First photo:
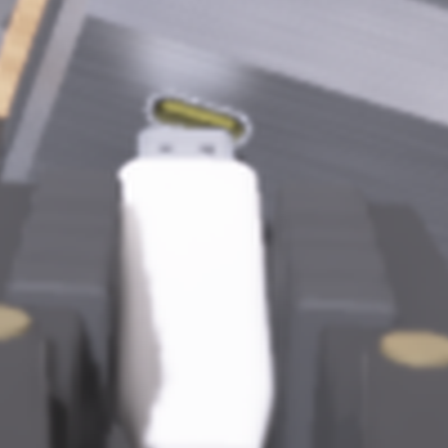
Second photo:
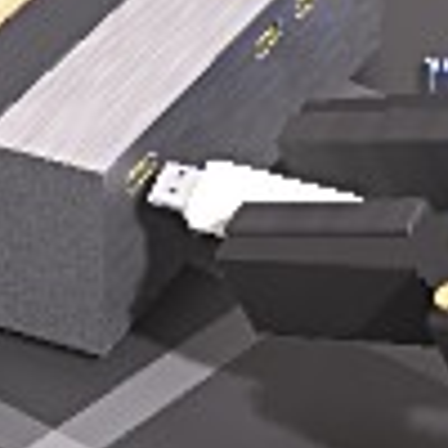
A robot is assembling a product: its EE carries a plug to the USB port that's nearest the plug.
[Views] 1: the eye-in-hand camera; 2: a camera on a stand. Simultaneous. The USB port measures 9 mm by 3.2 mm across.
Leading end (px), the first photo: (185, 138)
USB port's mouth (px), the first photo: (198, 119)
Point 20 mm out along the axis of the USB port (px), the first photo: (194, 248)
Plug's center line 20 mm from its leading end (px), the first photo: (190, 282)
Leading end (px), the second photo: (158, 182)
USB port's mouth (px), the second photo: (140, 173)
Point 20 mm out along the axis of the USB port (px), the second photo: (257, 203)
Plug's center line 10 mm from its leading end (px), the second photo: (218, 198)
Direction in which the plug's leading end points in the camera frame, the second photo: [-0.92, -0.24, 0.31]
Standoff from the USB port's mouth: 3.6 mm
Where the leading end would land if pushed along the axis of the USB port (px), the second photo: (137, 177)
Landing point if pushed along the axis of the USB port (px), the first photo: (186, 116)
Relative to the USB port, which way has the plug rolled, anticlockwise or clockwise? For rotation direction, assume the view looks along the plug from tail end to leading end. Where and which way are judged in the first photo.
Anticlockwise
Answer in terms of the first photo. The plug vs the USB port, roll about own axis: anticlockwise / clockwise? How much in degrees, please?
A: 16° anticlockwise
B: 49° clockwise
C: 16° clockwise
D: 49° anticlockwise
A
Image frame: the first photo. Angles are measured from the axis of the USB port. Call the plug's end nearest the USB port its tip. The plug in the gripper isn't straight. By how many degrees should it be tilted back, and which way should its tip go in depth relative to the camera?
3°, tip away from the camera
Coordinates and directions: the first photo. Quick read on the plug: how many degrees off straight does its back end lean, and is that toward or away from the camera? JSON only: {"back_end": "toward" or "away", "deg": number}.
{"back_end": "away", "deg": 3}
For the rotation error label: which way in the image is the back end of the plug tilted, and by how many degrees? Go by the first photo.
Right, 3°
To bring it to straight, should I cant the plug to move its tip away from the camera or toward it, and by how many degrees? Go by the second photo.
Tip away from the camera, 4°
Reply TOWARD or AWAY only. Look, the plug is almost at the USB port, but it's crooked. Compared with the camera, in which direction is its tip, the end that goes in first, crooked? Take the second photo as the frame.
TOWARD
